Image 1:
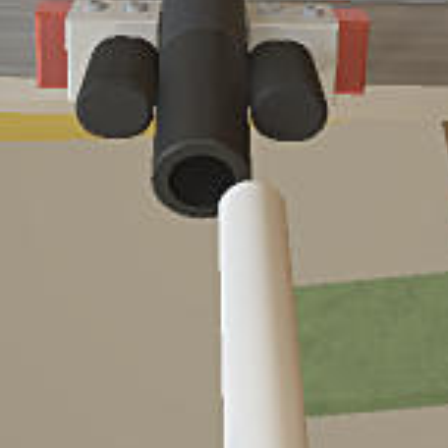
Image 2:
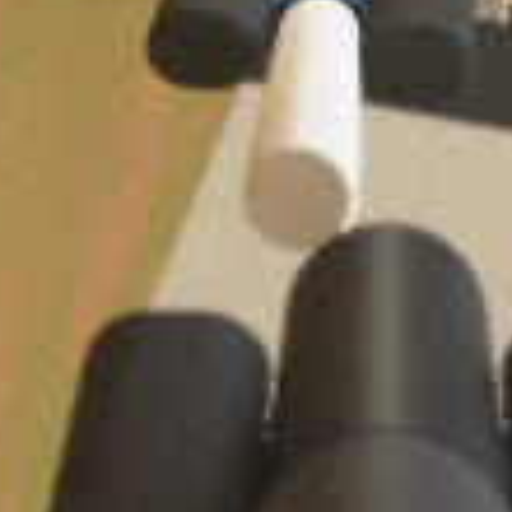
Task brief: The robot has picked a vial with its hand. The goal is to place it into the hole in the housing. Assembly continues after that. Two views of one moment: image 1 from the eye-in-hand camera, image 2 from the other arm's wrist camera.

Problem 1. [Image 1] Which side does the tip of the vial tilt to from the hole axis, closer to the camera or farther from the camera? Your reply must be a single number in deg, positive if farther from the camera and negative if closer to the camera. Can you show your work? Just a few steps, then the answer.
If it were straight, the vial would be seen about 40° from end-on
It's seen about 42° from end-on
Its rear end leans 42 - 40 = 2° farther from the camera, so its tip points closer to the camera
Answer: -2
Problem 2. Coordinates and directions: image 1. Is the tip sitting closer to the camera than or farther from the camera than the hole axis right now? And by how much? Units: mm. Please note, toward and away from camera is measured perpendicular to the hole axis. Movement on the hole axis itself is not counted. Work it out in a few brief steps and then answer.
Image 1: tip at (252, 203), hole at (201, 181)
Image 2: tip at (299, 200), hole at (386, 318)
Let g be the gap along the axis, d the offset away from image 1's camera, and s the offset to the right in image 1
s ≈ 7.6 mm
In image 1 it looks 3.1 mm out along the axis: 0.62 g + 0.78 d - 0.03 s = 3.1
In image 2 it looks 9.5 mm out along the axis: 0.4 g - 0.92 d + 0.04 s = 9.5
Solving: g = 11.6 mm, d = -5.0 mm
Answer: Closer, 5.0 mm
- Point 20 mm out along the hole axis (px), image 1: (200, 268)
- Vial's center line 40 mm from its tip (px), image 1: (265, 426)
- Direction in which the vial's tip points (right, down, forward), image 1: [-0.06, -0.64, 0.77]
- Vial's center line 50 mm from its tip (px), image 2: (316, 61)
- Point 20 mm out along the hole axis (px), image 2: (386, 225)
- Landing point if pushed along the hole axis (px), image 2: (291, 252)
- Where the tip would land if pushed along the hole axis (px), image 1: (250, 155)
